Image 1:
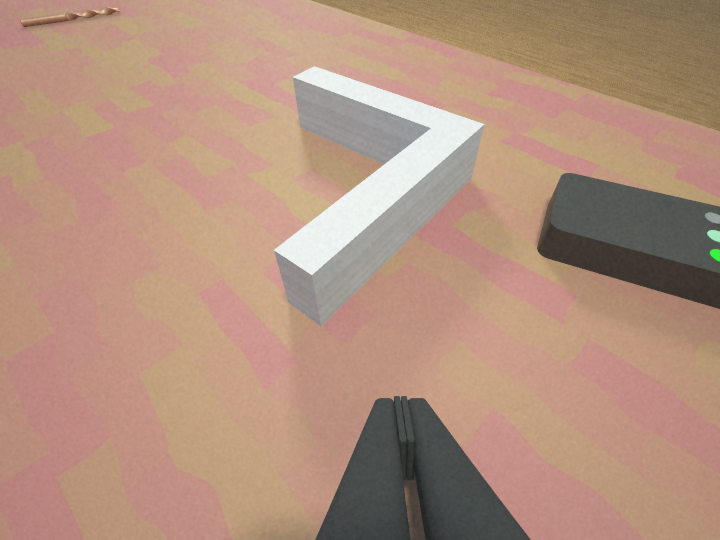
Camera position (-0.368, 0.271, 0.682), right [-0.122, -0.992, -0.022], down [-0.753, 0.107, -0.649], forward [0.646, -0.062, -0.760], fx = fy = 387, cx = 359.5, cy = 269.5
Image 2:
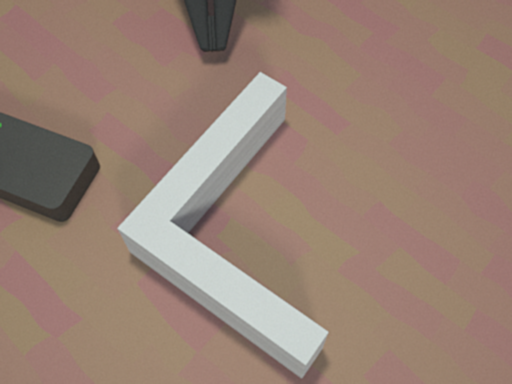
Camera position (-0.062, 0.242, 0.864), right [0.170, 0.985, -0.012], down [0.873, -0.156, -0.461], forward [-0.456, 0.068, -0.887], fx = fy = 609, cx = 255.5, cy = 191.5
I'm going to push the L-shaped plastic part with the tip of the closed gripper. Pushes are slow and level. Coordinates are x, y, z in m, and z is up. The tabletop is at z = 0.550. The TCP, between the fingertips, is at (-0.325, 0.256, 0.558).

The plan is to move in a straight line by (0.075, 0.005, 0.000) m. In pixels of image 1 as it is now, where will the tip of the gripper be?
(357, 246)

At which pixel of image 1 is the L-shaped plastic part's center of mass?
(380, 163)

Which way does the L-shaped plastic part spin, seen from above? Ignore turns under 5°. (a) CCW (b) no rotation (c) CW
c
